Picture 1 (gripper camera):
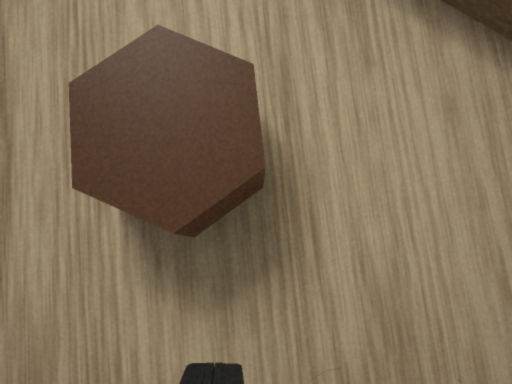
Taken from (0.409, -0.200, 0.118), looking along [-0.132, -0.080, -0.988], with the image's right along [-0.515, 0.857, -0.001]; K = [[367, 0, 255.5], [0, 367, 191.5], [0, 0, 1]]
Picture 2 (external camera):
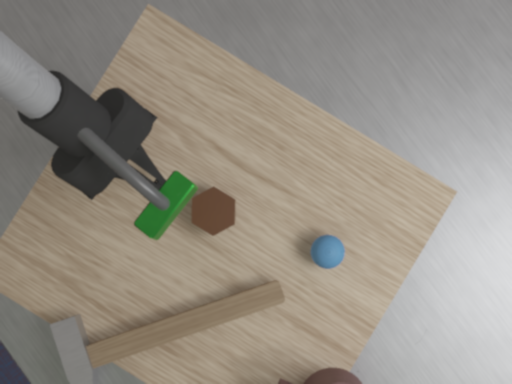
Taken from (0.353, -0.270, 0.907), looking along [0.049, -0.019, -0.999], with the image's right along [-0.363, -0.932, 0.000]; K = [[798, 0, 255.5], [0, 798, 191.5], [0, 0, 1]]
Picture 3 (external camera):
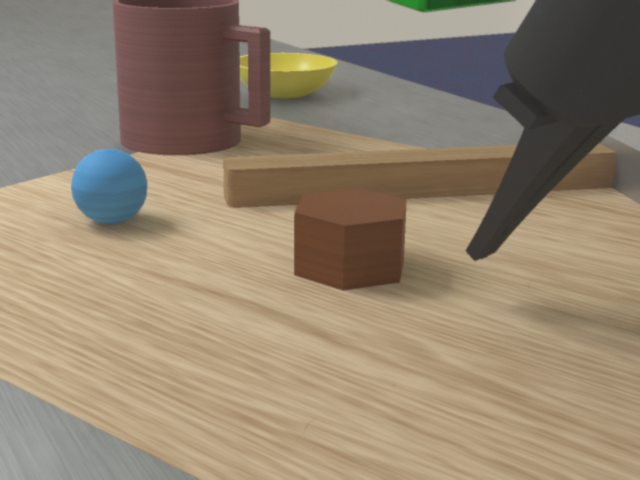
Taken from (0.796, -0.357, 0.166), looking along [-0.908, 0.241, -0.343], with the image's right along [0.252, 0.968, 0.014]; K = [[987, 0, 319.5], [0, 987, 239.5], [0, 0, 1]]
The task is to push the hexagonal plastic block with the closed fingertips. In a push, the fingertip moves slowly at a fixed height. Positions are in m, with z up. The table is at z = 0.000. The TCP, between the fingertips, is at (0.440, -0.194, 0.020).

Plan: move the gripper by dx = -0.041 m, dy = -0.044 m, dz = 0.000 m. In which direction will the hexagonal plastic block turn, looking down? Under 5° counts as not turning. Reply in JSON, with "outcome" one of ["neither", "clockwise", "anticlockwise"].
{"outcome": "clockwise"}

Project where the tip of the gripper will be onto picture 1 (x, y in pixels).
(159, 147)

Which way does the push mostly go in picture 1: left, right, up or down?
up

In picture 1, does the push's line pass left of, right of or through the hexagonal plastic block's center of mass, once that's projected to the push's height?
Left of it
